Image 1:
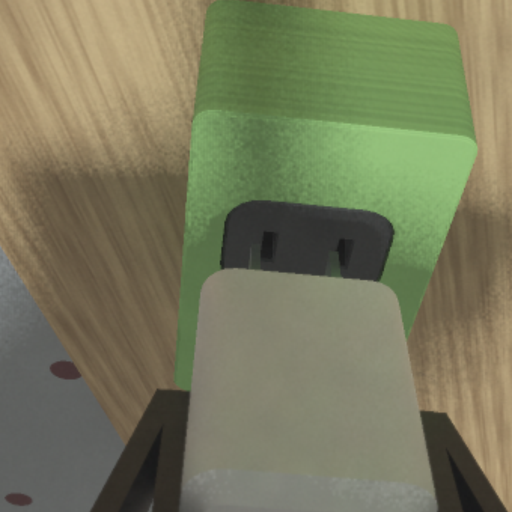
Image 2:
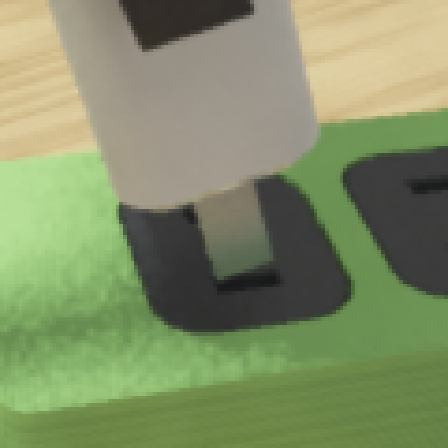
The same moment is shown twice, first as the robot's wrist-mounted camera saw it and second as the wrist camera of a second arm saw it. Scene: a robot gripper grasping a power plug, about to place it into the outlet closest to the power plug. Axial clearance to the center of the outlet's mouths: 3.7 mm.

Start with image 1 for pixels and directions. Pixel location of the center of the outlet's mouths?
(305, 250)
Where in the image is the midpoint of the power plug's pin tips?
(292, 262)
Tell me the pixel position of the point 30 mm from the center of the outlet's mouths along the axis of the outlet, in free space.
(304, 405)
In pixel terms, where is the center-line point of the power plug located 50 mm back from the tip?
(301, 501)
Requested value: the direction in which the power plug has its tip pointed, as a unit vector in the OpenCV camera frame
[-0.01, -0.53, 0.85]
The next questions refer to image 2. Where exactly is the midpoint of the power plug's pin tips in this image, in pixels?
(228, 233)
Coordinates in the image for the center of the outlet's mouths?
(231, 246)
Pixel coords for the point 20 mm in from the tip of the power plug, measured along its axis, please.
(186, 86)
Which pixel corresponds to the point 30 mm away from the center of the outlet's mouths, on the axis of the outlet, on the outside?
(242, 8)
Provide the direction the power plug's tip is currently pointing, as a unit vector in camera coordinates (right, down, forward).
[0.22, 0.76, 0.61]
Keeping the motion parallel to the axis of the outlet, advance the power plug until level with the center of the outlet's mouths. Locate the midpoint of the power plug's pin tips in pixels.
(227, 259)
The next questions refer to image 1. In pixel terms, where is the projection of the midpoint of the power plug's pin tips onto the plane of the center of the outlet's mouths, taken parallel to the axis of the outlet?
(292, 245)
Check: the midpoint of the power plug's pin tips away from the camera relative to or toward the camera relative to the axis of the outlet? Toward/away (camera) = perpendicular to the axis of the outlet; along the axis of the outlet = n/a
Toward
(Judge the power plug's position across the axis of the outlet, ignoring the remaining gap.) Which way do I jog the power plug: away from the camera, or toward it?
away
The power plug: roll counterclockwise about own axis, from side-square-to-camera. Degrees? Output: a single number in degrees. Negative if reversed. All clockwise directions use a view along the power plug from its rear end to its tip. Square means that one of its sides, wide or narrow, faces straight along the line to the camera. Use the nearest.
-9
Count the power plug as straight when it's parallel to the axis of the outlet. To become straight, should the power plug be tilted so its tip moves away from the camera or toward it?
It should be tilted so its tip moves toward the camera.
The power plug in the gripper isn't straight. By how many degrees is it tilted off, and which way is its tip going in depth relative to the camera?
15°, tip away from the camera
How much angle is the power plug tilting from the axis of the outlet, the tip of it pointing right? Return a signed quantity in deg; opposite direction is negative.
-2
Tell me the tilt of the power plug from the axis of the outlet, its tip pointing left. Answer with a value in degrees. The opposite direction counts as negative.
2
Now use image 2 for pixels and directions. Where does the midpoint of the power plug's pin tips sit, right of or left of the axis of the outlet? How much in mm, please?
0 mm
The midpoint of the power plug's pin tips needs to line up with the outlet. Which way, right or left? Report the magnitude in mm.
0 mm
